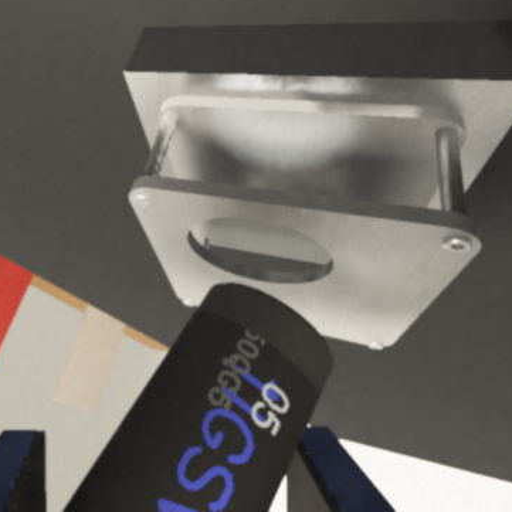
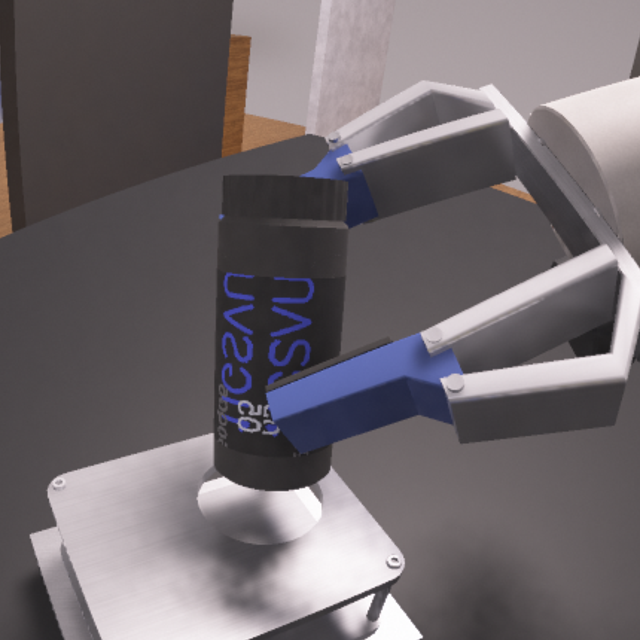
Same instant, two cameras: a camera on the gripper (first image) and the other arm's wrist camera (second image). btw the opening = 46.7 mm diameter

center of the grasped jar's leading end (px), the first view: (269, 322)
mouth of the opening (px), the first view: (256, 254)
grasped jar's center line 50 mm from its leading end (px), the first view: (176, 490)
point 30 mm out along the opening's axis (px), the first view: (240, 347)
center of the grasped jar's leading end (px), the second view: (271, 468)
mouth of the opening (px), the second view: (260, 495)
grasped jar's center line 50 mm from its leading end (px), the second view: (279, 321)
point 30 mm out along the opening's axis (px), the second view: (268, 433)
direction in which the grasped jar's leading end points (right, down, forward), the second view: [-0.04, 0.92, 0.40]
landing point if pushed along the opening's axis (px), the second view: (266, 509)
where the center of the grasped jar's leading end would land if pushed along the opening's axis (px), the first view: (278, 259)
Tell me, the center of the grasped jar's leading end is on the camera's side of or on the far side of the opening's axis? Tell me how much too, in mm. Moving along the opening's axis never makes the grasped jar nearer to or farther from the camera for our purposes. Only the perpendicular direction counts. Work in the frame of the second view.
camera's side, 6.6 mm
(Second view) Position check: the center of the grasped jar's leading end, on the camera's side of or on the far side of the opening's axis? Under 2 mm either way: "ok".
camera's side
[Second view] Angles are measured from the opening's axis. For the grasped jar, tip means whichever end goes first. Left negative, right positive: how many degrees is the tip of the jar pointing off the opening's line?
4°
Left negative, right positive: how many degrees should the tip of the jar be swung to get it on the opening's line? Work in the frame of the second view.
-4°
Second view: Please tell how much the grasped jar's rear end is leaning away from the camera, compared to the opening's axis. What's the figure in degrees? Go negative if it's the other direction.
19
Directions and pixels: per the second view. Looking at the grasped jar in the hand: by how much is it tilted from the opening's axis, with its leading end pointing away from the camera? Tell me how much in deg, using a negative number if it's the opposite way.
-19
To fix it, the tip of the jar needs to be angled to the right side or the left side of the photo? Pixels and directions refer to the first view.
It needs to be angled to the left side.
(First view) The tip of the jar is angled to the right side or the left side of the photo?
It is angled to the right side.
